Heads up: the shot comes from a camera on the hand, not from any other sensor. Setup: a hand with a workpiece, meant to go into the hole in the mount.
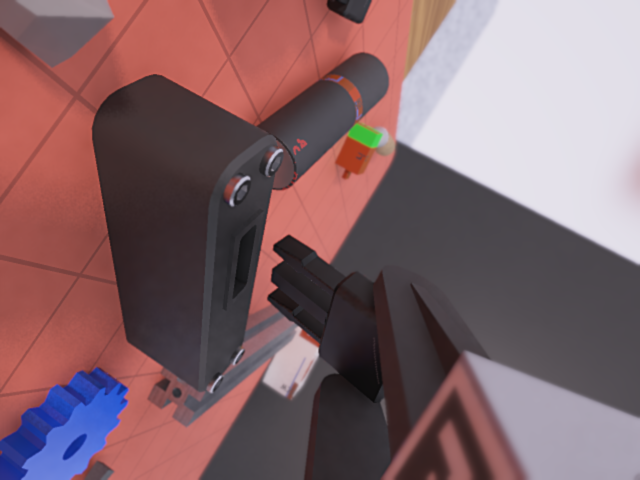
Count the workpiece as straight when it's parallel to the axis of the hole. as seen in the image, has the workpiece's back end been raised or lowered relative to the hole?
it's been lowered.

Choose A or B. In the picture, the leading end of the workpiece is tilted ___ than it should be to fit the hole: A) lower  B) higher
B

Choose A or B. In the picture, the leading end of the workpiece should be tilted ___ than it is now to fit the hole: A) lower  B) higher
A

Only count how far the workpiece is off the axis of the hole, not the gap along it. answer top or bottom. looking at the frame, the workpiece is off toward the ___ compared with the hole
top

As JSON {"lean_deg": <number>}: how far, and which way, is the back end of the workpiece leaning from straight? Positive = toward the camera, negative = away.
{"lean_deg": 11}

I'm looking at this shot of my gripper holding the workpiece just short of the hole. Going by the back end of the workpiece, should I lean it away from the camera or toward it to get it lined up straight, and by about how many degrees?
Away from the camera, 11°

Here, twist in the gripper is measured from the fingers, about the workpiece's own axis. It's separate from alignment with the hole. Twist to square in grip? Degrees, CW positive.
+28°

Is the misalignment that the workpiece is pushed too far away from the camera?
Yes
